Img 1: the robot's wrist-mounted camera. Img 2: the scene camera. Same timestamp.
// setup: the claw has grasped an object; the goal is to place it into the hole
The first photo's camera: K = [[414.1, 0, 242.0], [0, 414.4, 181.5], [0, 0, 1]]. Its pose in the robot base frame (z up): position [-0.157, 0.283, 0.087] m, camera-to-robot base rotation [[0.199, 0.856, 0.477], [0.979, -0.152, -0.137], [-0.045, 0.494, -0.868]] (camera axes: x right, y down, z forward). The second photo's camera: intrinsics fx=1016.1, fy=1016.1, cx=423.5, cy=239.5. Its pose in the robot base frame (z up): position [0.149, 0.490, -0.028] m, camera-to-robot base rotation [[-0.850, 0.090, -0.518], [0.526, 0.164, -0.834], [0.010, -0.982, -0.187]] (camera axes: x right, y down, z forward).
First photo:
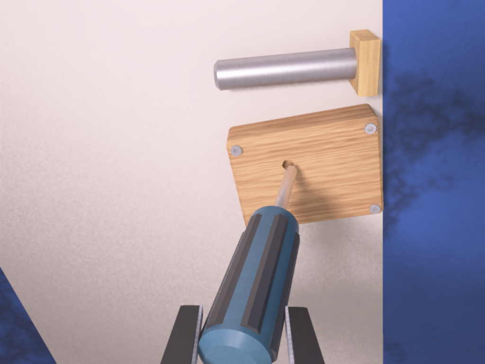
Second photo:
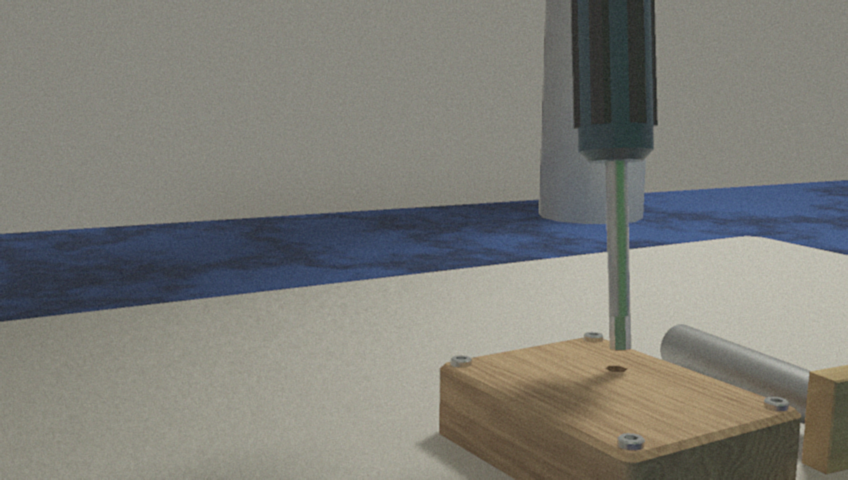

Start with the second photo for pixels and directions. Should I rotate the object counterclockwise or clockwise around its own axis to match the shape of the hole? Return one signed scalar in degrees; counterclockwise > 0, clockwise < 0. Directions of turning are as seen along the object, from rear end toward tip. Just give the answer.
12

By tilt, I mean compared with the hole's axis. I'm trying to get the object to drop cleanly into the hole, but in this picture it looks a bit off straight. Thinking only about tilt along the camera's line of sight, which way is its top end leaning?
Away from the camera

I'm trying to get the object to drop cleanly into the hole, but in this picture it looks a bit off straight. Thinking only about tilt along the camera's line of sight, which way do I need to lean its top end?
Toward the camera

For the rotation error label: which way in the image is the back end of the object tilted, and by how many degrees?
Left, 4°

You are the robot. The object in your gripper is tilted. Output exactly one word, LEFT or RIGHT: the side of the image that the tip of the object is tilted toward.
RIGHT

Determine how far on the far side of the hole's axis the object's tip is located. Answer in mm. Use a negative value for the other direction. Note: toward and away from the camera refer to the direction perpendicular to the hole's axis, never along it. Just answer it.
-1

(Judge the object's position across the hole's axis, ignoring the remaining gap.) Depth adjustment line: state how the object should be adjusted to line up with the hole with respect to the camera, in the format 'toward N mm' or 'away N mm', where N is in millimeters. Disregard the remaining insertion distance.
away 1 mm
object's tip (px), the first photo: (291, 169)
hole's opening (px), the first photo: (287, 164)
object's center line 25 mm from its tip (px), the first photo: (284, 191)
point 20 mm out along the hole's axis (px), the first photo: (289, 182)
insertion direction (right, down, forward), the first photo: [0.04, -0.49, 0.87]
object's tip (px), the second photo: (620, 350)
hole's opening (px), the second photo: (616, 368)
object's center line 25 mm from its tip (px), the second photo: (618, 264)
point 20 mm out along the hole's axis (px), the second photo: (619, 302)
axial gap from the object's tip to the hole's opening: 6 mm
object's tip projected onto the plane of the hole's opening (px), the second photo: (619, 370)
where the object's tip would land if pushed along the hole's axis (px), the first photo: (290, 164)

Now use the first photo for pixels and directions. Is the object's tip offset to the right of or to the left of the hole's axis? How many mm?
2 mm right
